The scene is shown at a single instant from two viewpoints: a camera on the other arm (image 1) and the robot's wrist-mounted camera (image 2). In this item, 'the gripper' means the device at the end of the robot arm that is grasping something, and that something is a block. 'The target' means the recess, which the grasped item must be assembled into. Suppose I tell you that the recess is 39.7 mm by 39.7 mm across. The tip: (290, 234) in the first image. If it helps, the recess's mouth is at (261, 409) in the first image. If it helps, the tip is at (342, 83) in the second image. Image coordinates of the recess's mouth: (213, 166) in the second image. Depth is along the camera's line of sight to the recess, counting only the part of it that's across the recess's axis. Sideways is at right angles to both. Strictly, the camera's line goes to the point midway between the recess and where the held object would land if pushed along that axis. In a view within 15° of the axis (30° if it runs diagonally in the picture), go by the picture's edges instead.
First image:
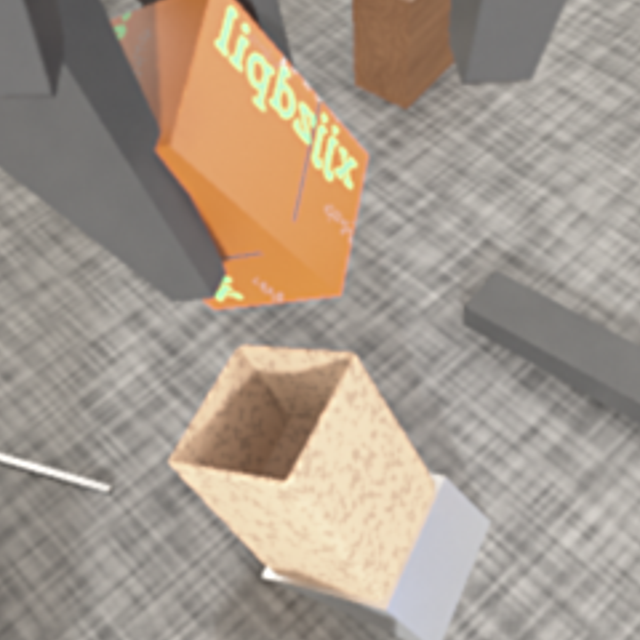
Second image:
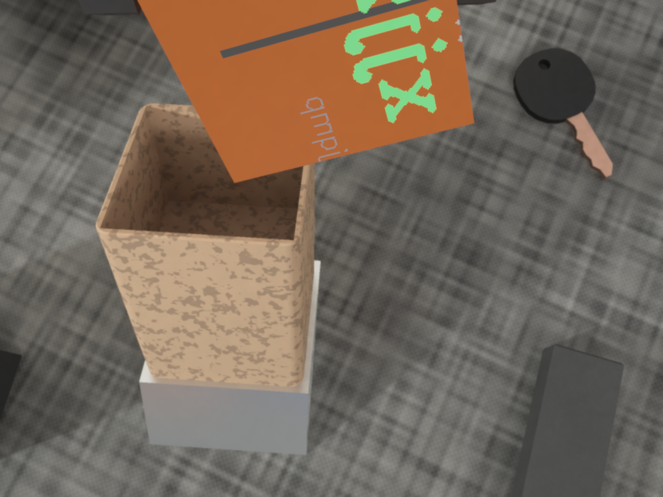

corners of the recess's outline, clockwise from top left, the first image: (239, 348), (353, 356), (286, 481), (170, 461)
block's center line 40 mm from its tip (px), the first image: (183, 138)
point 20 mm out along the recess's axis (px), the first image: (223, 360)
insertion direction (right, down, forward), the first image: [0.43, 0.60, 0.67]
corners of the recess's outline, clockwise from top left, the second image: (146, 105), (310, 115), (293, 240), (99, 228)
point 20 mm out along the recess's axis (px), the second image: (202, 93)
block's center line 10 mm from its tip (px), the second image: (326, 31)
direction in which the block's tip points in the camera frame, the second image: [0.27, 0.63, 0.73]
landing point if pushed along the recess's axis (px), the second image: (336, 222)
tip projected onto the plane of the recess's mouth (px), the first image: (349, 330)
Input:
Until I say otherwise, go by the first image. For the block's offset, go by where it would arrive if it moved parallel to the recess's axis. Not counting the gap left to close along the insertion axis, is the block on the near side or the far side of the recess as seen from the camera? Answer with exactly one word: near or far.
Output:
far
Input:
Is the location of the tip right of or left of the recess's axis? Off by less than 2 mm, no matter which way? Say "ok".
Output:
right
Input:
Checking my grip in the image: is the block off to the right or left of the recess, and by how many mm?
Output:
Right, 31 mm
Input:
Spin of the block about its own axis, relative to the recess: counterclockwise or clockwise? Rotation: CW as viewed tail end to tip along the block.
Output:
counterclockwise
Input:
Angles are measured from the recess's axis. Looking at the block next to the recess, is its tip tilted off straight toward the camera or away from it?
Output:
Its tip is tilted off away from the camera.
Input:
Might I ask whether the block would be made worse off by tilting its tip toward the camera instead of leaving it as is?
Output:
No
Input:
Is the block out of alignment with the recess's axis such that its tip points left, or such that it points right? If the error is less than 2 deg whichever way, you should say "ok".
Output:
right
